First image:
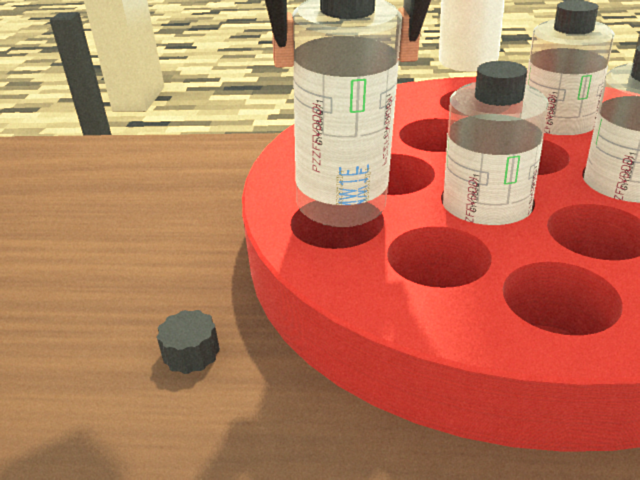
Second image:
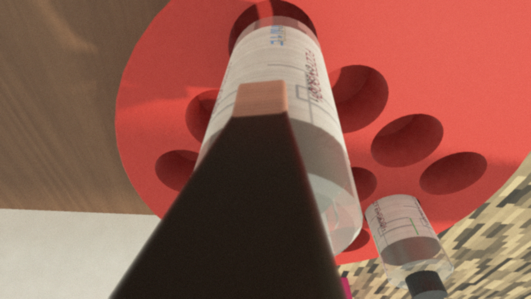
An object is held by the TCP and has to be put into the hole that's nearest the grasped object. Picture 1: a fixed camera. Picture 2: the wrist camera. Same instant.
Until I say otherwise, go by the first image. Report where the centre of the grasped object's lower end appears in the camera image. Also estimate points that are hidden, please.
[341, 202]

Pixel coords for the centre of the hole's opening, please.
[337, 221]

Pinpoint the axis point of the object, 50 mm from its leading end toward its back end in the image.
[344, 101]

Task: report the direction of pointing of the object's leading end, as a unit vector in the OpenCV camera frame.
[-0.01, 0.79, 0.62]

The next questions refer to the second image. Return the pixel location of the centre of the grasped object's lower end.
[276, 61]

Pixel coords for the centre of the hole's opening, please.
[273, 50]

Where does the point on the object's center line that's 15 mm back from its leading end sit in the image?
[276, 77]

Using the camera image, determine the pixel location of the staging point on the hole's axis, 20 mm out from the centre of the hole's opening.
[274, 67]

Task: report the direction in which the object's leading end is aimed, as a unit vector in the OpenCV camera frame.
[0.05, -0.69, 0.72]

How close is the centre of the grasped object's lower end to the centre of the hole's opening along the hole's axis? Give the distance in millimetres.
9 mm

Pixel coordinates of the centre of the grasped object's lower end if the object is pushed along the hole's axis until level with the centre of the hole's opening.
[276, 54]

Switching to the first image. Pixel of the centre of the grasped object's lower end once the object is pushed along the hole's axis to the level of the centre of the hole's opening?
[341, 219]

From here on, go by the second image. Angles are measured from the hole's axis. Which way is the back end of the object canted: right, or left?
It's canted left.

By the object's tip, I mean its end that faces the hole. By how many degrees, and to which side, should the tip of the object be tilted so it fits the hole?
3.3° to the left

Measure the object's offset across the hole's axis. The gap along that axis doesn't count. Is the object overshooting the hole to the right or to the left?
right

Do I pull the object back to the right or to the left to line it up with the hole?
left

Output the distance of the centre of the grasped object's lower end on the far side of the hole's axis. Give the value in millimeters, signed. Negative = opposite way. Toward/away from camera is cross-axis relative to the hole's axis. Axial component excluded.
2

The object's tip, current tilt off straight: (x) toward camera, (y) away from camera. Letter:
x

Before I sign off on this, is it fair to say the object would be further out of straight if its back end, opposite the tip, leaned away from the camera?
Yes

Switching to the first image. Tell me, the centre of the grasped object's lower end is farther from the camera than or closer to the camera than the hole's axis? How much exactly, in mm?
Farther, 2 mm

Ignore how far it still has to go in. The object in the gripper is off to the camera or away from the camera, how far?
Away from the camera, 2 mm.

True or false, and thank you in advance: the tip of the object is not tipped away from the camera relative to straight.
False

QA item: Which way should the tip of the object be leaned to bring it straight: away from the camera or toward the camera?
The tip should be leaned 3.0° toward the camera.
